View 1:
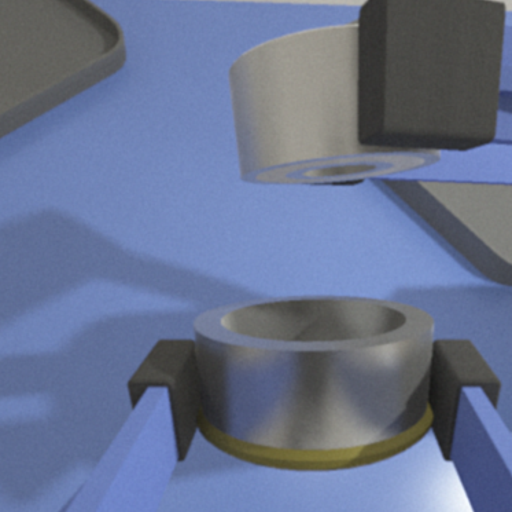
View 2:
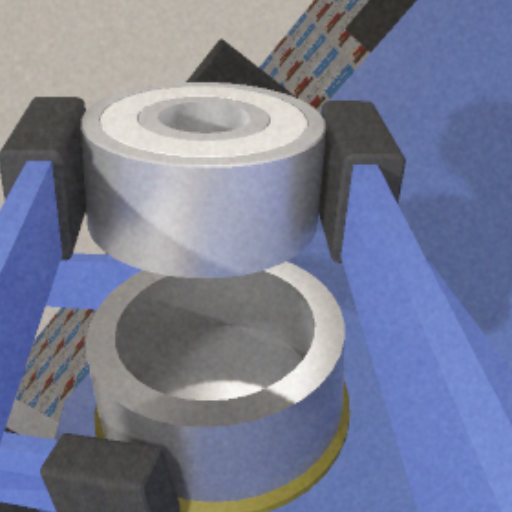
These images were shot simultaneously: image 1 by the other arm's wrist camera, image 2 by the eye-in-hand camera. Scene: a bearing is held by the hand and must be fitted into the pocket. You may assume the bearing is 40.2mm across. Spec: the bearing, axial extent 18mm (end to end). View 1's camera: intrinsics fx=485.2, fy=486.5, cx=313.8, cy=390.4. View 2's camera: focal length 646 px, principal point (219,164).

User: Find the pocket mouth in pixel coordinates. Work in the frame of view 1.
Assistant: (313,316)

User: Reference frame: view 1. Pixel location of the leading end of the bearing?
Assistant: (339,171)

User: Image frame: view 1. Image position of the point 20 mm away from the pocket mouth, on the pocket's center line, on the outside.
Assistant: (312,221)

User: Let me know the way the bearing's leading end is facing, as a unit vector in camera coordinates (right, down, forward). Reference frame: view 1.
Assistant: [0.08, 0.95, 0.30]

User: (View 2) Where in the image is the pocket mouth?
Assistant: (214,323)

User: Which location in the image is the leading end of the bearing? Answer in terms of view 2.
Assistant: (202,214)

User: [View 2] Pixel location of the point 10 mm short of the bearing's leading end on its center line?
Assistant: (203,162)

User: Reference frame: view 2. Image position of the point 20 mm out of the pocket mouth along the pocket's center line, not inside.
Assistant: (207,241)

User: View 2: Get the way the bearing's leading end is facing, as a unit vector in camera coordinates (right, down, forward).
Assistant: [-0.02, 0.91, 0.40]

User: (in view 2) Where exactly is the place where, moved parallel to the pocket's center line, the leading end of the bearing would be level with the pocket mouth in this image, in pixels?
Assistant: (214,343)

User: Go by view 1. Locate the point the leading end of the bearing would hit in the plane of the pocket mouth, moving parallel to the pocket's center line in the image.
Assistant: (338,314)

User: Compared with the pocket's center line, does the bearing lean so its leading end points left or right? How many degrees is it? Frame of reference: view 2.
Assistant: 5° left

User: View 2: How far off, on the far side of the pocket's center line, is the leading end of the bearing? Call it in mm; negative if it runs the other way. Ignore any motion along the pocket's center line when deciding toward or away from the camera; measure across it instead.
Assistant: -6

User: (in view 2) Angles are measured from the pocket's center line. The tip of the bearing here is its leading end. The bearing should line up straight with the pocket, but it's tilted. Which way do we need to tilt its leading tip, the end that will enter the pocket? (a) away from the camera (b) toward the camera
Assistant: a

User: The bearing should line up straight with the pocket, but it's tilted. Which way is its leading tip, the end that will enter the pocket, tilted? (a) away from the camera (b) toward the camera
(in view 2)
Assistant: b
